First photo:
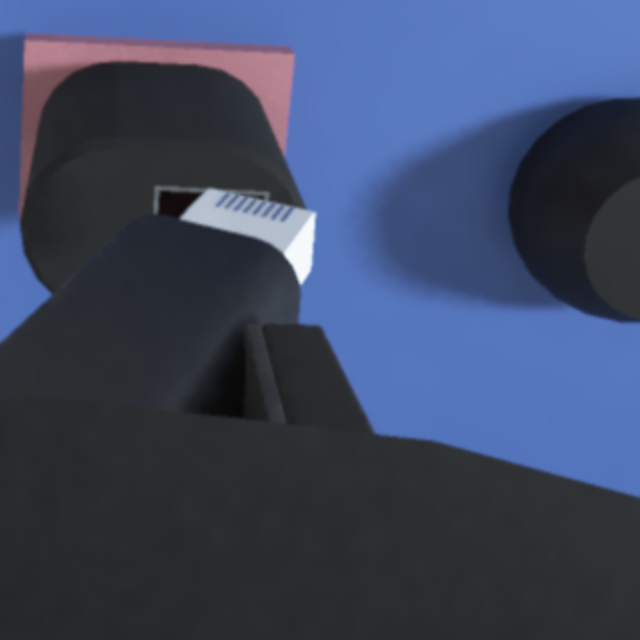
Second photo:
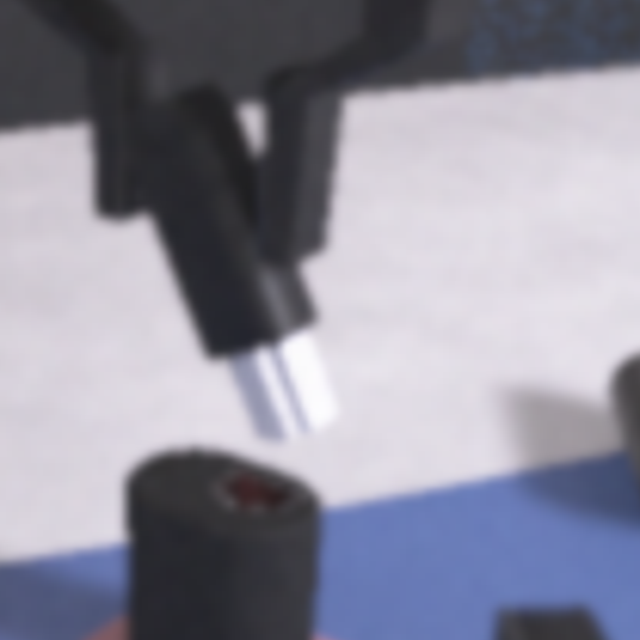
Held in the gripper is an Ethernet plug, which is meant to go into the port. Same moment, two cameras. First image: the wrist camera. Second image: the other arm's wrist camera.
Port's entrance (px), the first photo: [209, 221]
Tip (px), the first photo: [259, 227]
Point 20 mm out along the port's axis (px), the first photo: [227, 306]
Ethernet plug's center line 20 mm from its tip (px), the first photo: [187, 316]
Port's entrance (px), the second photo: [257, 491]
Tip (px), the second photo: [297, 427]
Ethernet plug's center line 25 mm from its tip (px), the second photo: [240, 283]
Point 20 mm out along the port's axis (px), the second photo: [262, 380]
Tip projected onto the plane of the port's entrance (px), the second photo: [293, 488]
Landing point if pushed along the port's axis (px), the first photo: [246, 186]
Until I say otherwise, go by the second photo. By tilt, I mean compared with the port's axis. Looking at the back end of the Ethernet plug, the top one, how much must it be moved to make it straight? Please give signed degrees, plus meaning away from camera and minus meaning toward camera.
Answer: -13°
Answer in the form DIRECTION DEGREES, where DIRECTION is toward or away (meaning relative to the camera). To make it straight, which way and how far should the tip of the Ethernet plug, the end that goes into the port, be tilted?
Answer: away 13
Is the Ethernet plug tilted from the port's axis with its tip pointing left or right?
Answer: Right
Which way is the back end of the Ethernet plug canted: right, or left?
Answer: It's canted left.
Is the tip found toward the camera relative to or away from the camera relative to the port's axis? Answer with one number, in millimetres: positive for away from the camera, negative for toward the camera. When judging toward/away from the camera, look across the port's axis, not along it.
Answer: 1.7
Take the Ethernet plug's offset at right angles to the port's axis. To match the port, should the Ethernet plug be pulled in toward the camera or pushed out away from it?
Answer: Pulled in
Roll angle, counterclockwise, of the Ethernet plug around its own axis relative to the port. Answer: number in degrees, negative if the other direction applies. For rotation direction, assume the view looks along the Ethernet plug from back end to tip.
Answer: 1
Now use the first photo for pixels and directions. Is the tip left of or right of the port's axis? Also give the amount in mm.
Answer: 5.2 mm right
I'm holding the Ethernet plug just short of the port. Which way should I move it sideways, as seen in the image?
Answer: Left.
